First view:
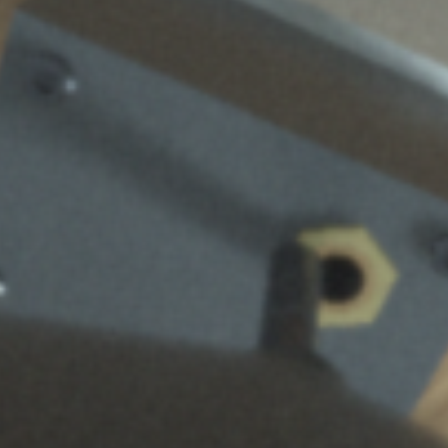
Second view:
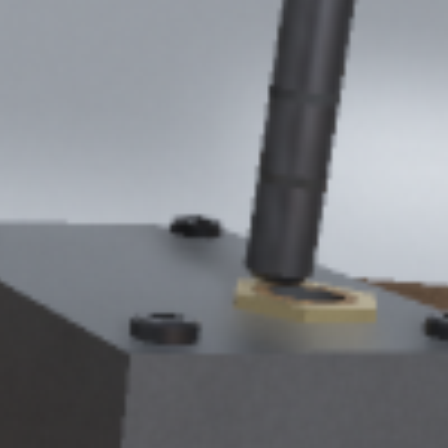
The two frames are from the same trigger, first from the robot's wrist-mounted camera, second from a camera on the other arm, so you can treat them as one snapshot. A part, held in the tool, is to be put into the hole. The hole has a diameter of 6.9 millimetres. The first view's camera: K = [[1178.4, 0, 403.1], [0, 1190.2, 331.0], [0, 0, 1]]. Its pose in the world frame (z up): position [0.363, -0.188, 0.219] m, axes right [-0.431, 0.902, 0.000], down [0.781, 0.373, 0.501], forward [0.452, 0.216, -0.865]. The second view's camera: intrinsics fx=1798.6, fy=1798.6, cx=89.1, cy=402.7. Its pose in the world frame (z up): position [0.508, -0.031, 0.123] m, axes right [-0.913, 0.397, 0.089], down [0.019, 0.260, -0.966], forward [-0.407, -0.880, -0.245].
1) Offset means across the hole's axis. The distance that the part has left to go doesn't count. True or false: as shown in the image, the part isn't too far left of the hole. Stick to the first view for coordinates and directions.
False
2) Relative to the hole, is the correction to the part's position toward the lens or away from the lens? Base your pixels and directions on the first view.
Away from the lens
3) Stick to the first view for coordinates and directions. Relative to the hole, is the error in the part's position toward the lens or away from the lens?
Toward the lens
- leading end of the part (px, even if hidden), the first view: (295, 262)
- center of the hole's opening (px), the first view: (337, 279)
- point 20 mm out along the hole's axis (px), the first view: (327, 368)
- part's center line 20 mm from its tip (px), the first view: (287, 350)
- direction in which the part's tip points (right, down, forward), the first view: [-0.04, -0.50, 0.86]
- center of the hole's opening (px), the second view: (305, 294)
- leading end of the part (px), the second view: (277, 279)
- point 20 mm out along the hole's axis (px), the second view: (333, 68)
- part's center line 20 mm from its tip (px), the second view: (309, 60)
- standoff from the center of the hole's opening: 0.2 mm
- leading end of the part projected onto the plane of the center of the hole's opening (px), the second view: (276, 282)
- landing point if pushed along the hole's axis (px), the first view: (295, 261)
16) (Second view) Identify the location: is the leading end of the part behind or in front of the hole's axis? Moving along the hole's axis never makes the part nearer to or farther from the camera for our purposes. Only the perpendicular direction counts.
behind
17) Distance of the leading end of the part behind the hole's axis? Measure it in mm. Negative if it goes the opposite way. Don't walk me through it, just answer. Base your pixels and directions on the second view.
4.6
